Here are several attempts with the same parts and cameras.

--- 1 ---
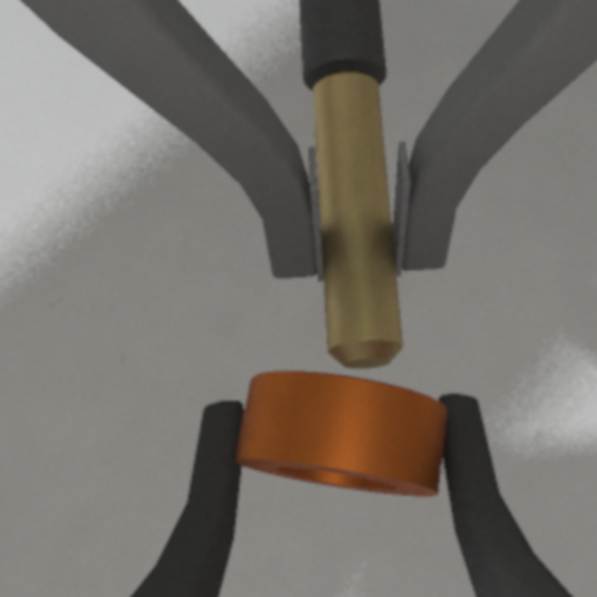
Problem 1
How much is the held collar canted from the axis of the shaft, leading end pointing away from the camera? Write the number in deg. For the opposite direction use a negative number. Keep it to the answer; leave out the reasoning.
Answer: 0
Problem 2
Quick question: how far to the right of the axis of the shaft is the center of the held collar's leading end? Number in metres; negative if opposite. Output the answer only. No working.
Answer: -0.0028
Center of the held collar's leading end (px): (348, 395)
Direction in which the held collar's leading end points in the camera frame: [0.15, -0.90, 0.40]

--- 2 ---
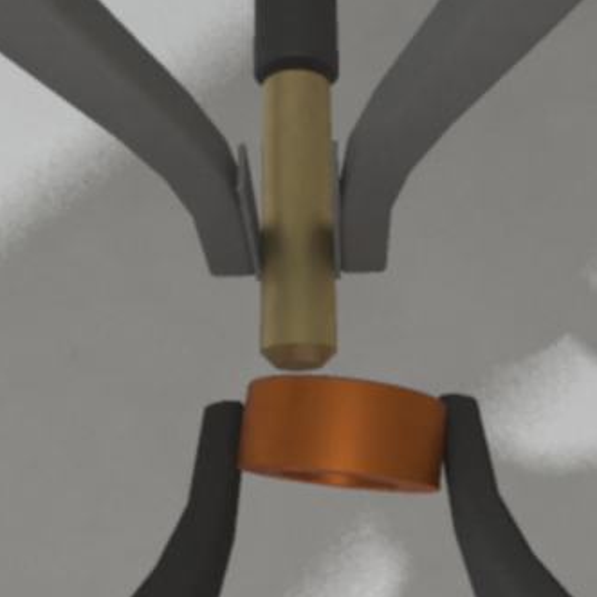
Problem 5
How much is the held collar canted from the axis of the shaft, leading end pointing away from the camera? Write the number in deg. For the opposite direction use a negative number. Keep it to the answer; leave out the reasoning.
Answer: -1
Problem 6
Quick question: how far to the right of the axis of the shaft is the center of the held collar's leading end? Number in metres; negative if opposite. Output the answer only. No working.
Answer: 0.0064
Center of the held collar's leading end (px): (346, 395)
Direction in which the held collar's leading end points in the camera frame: [0.11, -0.91, 0.39]

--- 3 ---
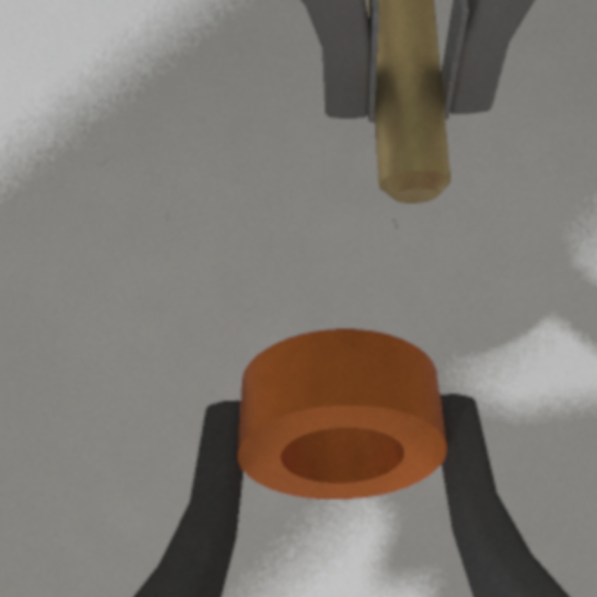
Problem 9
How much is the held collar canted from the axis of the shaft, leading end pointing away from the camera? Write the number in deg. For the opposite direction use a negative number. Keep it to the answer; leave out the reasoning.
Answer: 23
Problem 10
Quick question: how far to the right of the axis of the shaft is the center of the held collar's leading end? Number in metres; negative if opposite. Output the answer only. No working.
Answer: -0.0123
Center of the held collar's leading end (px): (339, 381)
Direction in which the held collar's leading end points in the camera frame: [-0.04, -0.73, 0.68]

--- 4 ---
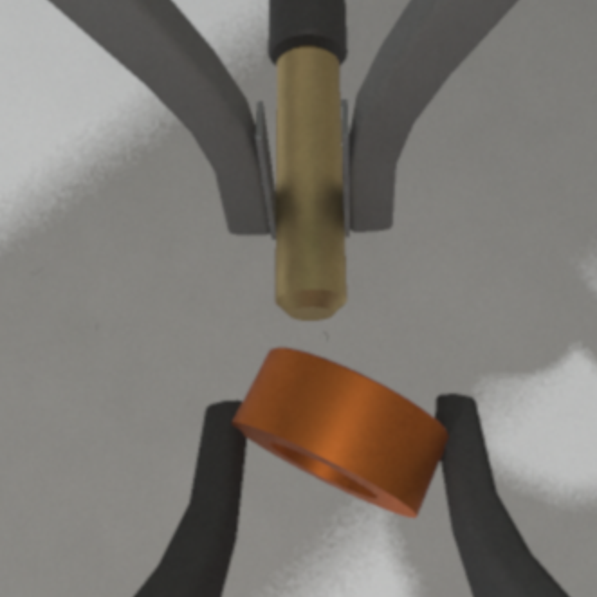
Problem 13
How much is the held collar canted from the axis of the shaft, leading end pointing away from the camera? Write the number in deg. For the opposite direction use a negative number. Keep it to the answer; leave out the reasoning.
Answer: -1
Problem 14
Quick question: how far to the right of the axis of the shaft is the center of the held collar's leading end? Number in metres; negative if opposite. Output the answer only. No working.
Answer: 0.0063
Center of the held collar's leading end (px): (357, 394)
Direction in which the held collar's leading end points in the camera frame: [0.43, -0.82, 0.39]

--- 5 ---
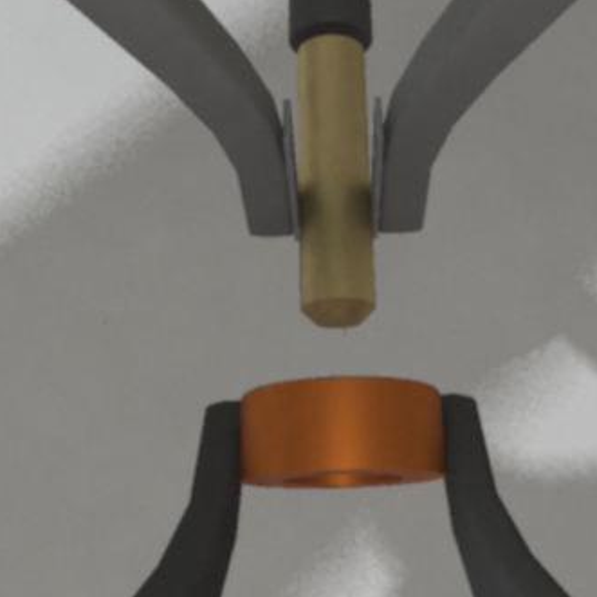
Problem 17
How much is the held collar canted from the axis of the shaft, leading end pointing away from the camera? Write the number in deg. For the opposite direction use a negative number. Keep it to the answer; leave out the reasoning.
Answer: 0
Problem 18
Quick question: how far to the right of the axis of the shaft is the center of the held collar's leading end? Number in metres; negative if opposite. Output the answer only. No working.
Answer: 0.0000
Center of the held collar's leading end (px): (340, 395)
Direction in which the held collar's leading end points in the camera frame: [-0.03, -0.91, 0.40]

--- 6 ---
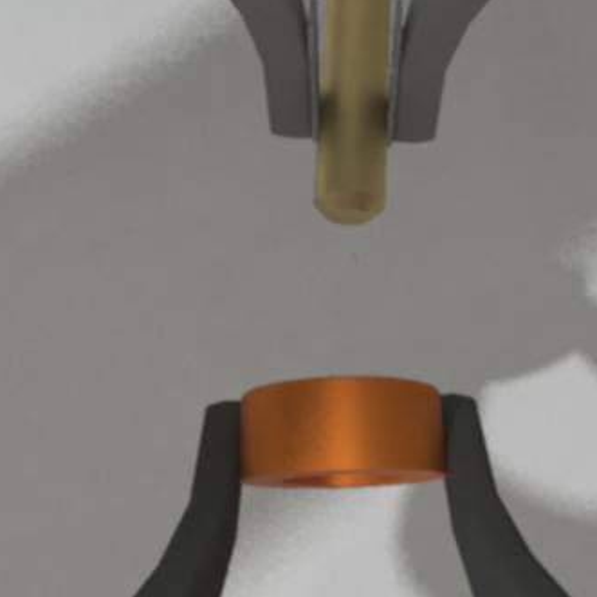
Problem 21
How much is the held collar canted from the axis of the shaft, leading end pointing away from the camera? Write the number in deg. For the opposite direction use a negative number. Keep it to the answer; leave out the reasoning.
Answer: 0
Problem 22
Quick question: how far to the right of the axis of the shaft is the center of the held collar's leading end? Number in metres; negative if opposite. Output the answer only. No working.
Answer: 0.0000
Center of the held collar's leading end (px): (340, 395)
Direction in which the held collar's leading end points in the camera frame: [-0.03, -0.91, 0.40]

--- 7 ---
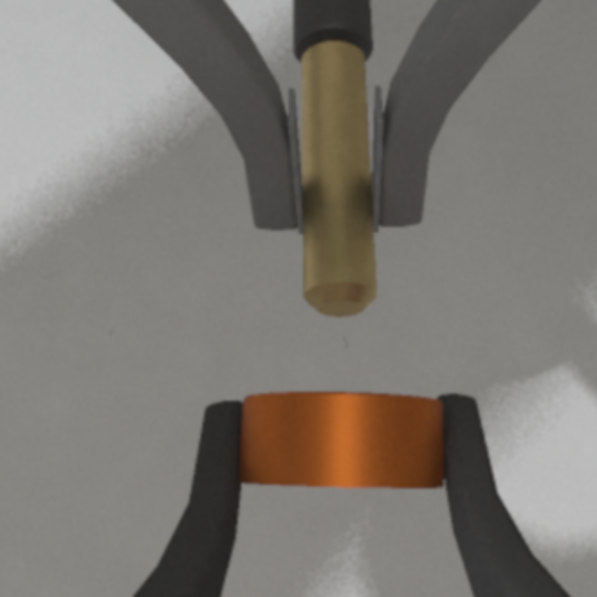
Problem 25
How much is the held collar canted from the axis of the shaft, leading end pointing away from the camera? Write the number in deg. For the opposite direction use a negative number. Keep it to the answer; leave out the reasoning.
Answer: -10
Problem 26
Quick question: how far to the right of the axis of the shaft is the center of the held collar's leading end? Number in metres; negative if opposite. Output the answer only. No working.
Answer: -0.0001
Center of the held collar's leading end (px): (342, 399)
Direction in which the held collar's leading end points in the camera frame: [0.02, -0.95, 0.31]
